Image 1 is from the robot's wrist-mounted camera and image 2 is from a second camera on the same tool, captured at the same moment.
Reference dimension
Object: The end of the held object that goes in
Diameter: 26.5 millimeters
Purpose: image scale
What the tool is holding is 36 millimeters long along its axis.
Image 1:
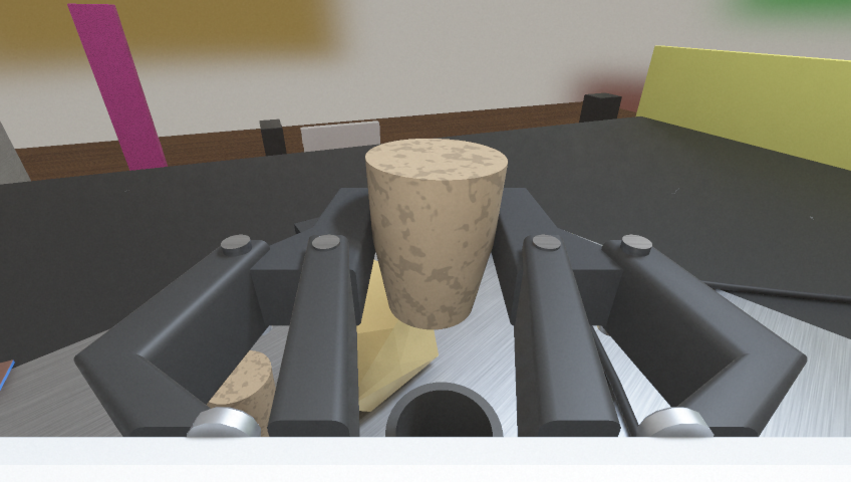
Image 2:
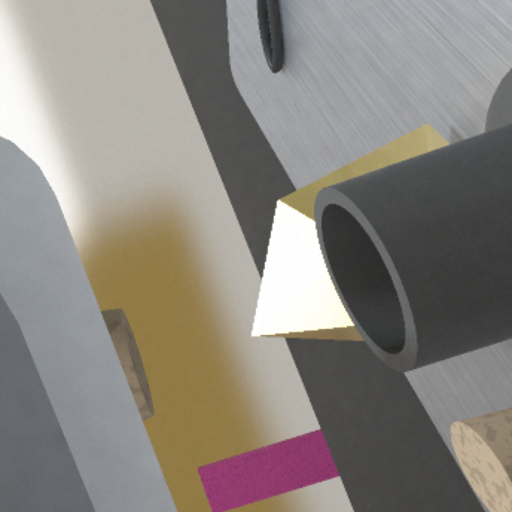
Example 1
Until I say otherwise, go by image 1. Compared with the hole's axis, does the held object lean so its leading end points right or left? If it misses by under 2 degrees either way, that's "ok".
ok

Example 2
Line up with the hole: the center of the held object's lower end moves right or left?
Right

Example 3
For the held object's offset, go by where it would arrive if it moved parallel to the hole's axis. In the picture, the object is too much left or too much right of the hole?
Too much left

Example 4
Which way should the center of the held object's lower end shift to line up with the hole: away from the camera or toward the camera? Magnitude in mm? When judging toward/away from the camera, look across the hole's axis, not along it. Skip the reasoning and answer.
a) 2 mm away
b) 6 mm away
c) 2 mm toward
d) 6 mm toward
d

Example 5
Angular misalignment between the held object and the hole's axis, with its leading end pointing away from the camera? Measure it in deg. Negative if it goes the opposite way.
-2

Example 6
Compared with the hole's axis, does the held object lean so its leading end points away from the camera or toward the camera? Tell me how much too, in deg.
Toward, 2 degrees
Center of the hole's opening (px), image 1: (444, 430)
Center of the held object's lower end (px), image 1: (430, 301)
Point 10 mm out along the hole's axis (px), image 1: (445, 407)
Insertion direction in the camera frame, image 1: [-0.01, 0.87, 0.48]
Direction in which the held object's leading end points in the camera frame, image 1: [-0.03, 0.89, 0.46]
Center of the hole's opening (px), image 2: (359, 277)
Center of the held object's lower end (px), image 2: (137, 360)
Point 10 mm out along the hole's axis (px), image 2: (302, 296)
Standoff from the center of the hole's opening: 41 mm
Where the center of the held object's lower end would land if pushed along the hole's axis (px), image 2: (350, 290)
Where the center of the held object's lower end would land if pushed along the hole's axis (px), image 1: (428, 411)

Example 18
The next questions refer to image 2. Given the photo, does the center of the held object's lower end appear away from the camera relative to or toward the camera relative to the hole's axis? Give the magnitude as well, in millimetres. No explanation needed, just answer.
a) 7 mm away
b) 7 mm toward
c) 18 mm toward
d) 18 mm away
a

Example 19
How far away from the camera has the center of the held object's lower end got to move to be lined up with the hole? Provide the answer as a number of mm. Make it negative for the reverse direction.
-7
